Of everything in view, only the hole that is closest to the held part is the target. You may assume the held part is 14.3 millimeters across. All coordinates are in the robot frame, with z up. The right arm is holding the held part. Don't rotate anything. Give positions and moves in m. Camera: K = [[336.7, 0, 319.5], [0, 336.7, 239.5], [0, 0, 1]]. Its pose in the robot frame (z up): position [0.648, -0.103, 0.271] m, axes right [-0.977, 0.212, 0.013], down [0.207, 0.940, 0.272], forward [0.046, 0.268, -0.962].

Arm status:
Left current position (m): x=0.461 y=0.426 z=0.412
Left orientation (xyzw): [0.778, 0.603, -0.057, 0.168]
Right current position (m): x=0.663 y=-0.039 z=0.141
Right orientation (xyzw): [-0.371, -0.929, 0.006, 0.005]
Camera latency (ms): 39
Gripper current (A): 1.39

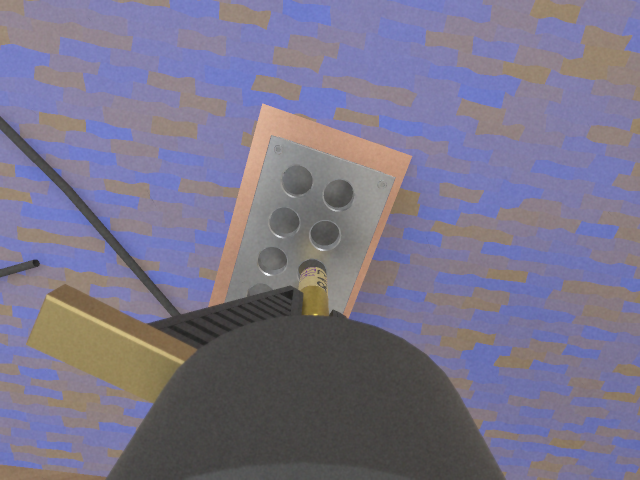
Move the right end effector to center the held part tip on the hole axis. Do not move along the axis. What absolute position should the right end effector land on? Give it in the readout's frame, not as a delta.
x=0.664 y=-0.040 z=0.141
